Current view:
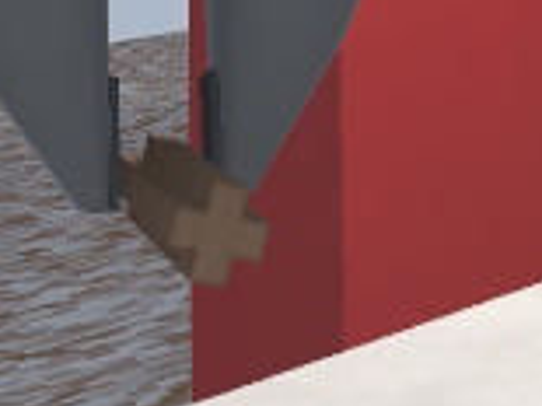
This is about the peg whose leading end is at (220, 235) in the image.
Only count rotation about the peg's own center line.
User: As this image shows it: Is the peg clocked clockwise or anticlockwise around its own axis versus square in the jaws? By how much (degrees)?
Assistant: 16° clockwise

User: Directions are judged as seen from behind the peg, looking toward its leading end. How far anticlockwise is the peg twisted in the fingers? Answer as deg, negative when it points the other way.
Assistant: 16

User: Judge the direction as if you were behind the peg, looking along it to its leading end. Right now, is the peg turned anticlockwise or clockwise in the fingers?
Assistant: anticlockwise
